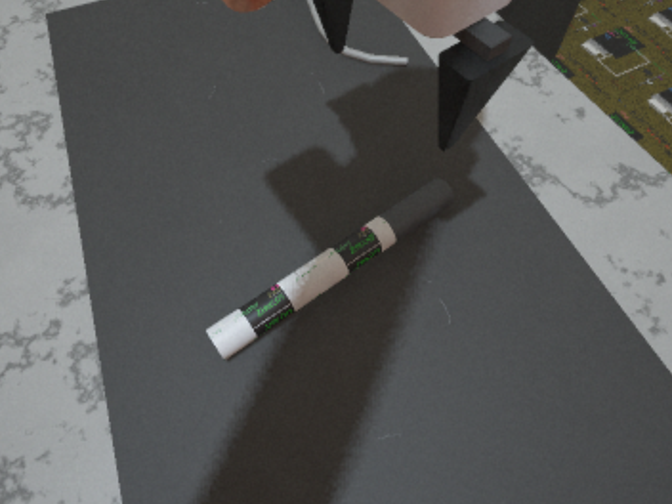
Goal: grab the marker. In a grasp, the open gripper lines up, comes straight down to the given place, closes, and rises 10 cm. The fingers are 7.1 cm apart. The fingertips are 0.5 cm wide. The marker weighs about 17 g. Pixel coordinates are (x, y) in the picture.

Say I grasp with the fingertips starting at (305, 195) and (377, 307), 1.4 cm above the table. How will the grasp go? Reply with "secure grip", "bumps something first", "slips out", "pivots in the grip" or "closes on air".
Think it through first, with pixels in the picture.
Way in: clear.
The fingers overlap it by 0.2 cm from their tips.
They meet a corner or a slope.
That's too steep for friction to hold.
Answer: slips out
